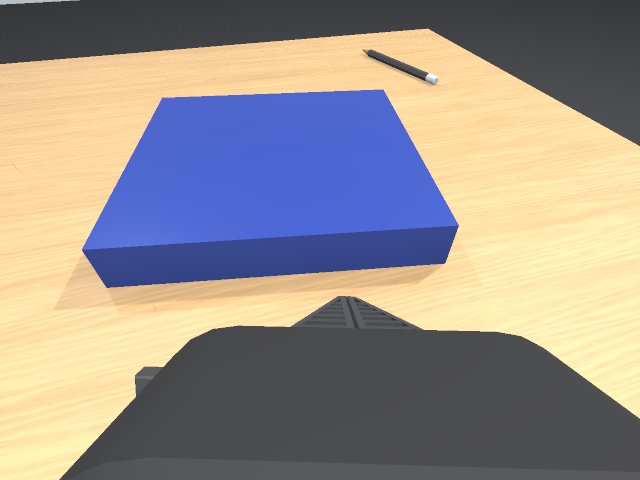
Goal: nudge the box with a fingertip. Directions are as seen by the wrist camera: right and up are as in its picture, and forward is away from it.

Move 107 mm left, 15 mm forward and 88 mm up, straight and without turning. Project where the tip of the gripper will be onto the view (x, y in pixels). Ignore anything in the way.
[140, 136]

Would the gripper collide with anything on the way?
No
